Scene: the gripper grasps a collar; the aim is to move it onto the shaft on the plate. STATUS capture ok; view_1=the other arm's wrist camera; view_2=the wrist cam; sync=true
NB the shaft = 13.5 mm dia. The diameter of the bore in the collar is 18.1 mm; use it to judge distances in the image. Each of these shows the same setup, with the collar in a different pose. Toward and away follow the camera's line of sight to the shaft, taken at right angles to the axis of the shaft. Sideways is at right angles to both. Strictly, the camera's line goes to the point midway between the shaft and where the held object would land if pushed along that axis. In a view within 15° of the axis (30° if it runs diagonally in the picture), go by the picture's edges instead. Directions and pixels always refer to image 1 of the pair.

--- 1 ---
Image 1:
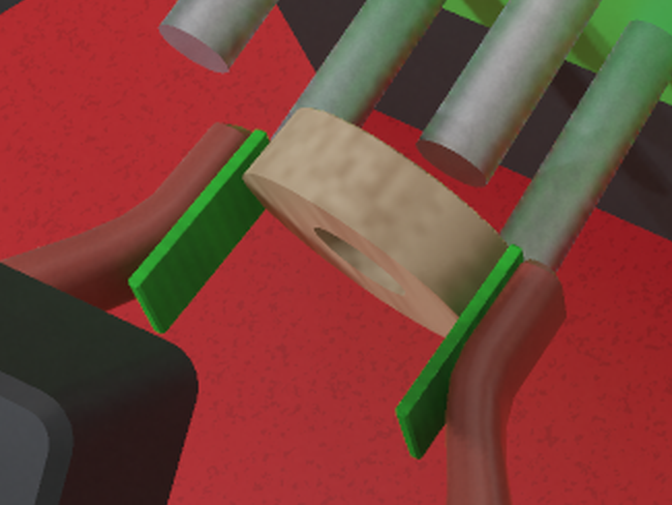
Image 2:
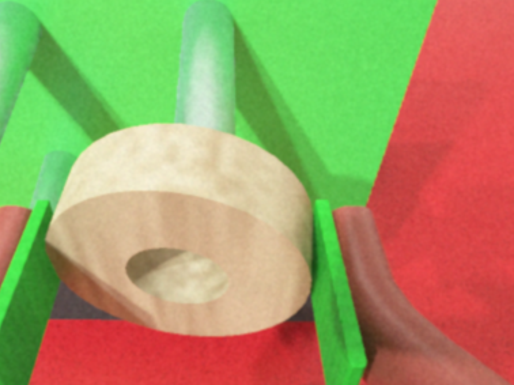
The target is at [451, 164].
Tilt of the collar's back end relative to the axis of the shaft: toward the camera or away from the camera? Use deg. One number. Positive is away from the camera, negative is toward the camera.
+5
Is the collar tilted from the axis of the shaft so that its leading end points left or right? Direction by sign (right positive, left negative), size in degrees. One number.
+5
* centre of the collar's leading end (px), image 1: [411, 195]
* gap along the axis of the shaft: 8 mm

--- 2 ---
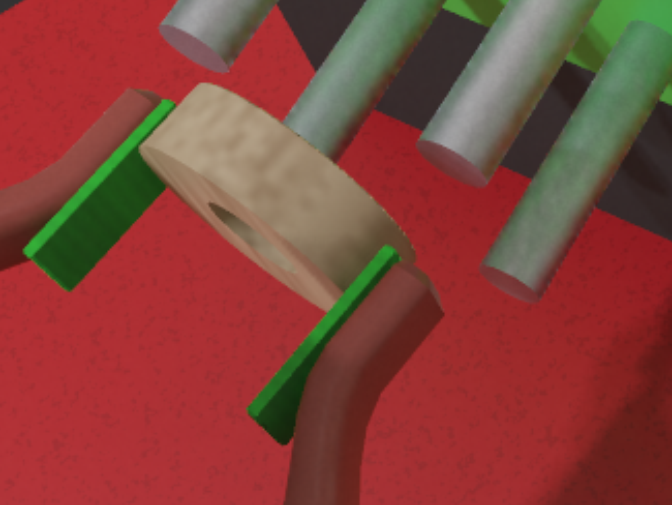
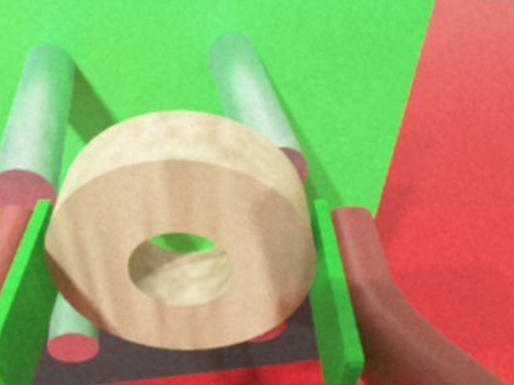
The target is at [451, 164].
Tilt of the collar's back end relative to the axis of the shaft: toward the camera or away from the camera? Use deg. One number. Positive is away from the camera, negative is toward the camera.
+4
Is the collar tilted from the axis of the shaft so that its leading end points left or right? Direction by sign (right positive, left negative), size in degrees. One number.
+7
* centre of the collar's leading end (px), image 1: [308, 175]
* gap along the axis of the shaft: 12 mm

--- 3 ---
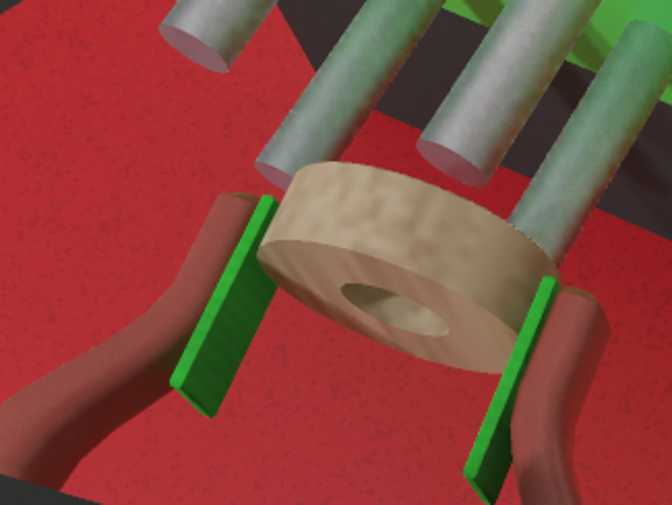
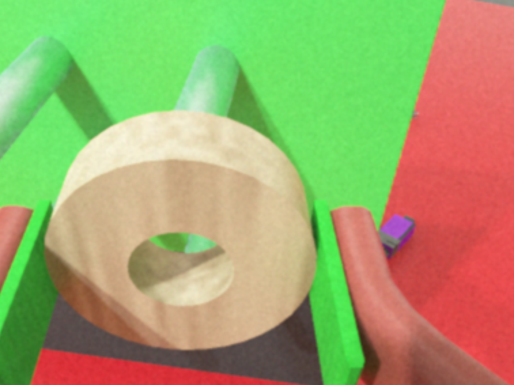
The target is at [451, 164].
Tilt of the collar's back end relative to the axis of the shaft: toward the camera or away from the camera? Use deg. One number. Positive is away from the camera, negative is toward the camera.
-4
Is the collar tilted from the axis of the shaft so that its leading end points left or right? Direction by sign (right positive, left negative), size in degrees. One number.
-8
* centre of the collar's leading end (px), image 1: [429, 234]
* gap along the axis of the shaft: 14 mm

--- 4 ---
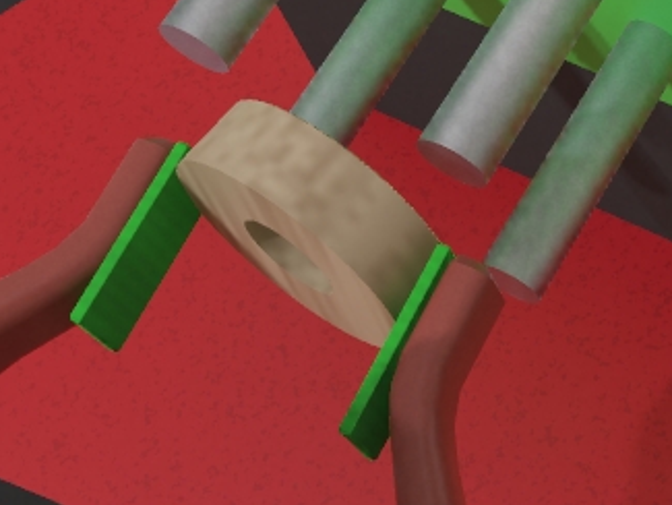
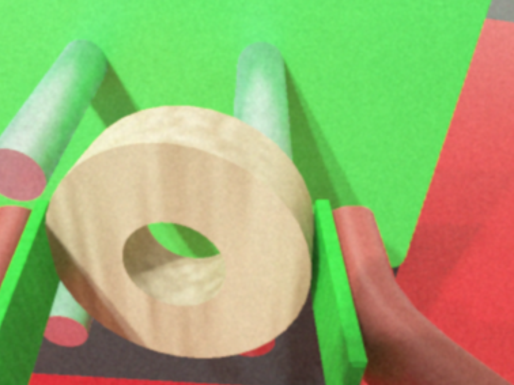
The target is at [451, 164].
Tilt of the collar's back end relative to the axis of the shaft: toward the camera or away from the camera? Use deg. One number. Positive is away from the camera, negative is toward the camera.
-1
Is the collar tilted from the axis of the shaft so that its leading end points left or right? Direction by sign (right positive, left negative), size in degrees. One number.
+8
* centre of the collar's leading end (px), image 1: [344, 196]
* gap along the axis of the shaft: 13 mm

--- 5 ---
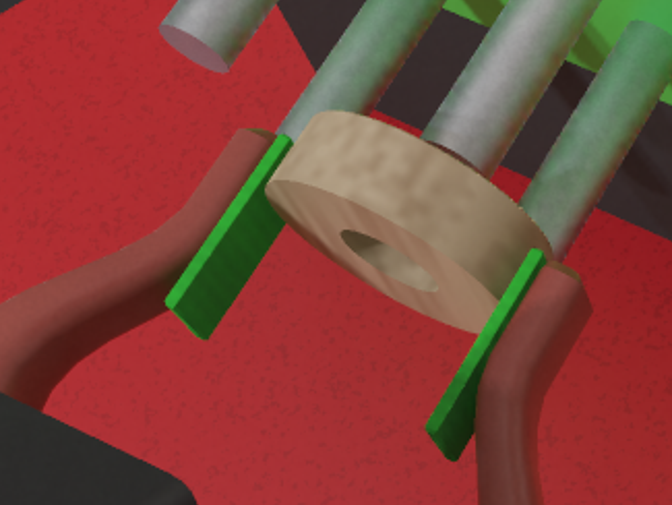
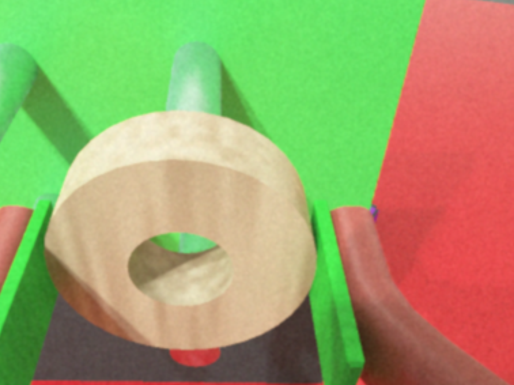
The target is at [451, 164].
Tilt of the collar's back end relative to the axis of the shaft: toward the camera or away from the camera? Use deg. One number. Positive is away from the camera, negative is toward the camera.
0
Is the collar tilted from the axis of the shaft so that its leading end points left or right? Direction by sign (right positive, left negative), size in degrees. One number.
0
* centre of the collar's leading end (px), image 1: [433, 192]
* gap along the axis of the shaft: 6 mm
